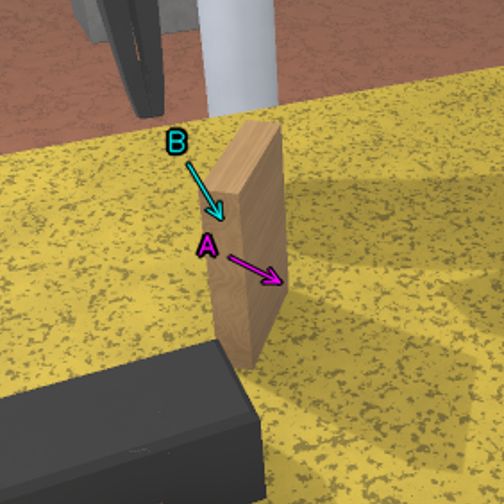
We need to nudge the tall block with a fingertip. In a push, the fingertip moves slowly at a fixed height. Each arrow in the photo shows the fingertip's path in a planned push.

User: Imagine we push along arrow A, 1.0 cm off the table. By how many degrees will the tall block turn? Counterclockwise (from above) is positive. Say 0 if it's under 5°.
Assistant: -25
